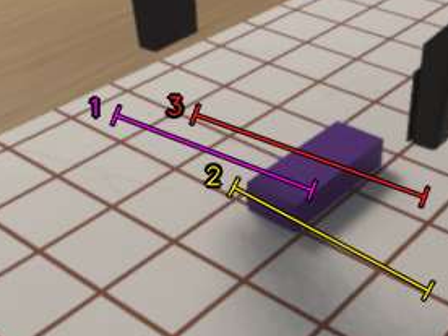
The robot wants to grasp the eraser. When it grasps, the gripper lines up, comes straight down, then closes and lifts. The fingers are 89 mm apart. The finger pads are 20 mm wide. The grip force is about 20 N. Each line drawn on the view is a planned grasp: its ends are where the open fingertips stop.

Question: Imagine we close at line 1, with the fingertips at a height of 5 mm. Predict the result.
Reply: A finger hits the eraser on the way in.
